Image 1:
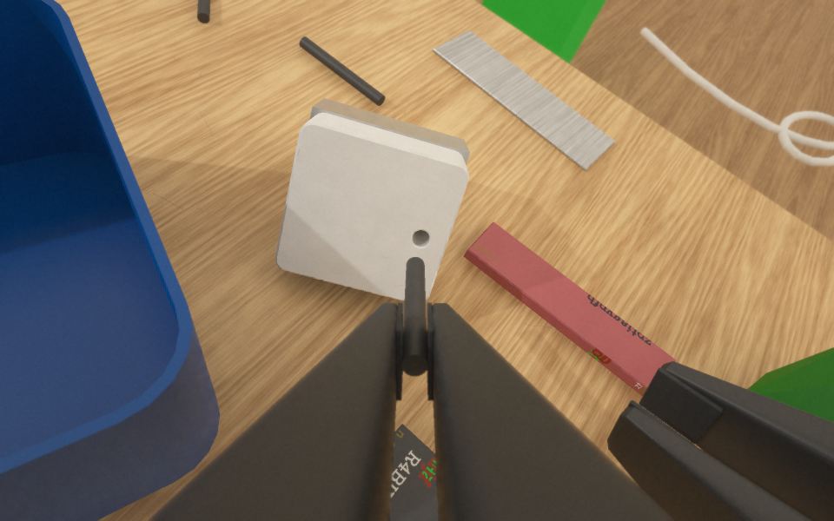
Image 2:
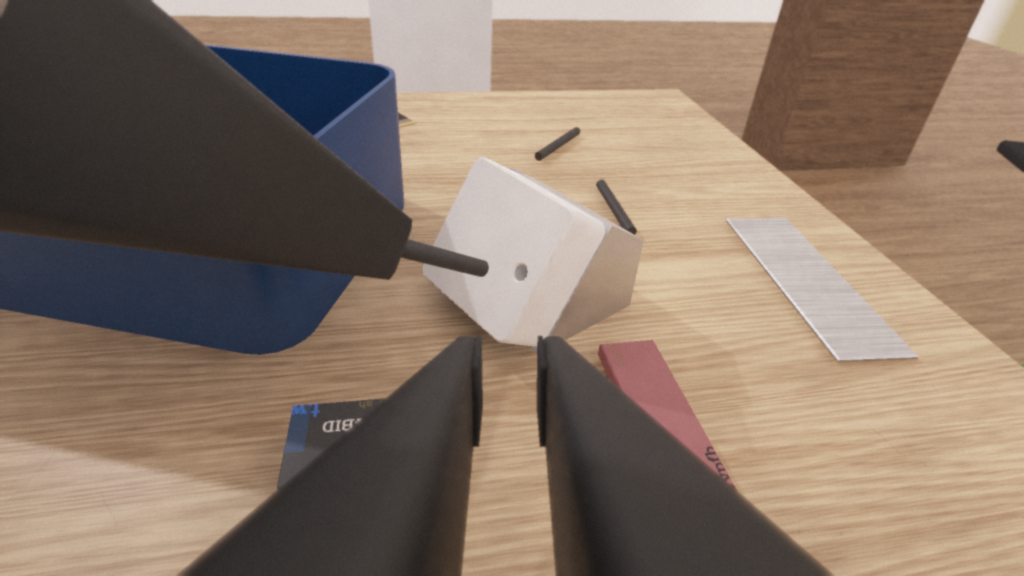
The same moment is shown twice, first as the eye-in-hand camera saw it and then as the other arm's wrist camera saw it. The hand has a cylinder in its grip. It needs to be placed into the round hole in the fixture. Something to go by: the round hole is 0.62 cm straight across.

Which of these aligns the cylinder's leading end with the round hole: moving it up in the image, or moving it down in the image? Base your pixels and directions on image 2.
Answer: Up
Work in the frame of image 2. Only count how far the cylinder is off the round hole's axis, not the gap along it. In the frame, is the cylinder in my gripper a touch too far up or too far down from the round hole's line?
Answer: down
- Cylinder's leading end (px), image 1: [415, 265]
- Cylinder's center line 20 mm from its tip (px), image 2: [439, 257]
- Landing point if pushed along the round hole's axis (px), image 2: [514, 277]
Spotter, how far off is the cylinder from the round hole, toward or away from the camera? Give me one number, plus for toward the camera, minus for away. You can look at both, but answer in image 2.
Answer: -2 mm
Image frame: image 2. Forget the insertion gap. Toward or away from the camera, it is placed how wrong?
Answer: Too far away from the camera
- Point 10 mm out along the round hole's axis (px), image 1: [421, 250]
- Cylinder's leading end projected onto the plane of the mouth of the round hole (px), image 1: [415, 244]
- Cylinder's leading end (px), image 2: [482, 268]
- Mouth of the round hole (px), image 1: [420, 239]
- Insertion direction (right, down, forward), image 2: [0.63, 0.15, 0.77]
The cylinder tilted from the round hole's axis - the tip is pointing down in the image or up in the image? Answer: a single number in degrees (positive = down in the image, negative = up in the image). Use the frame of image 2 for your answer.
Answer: 0
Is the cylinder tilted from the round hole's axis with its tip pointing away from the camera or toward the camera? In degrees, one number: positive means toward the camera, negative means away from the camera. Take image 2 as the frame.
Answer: 0
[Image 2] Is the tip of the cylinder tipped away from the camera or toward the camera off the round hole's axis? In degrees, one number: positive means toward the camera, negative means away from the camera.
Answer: 0
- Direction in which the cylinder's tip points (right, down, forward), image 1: [0.00, -0.41, 0.91]
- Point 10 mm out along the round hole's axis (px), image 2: [502, 267]
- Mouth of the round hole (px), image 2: [519, 272]
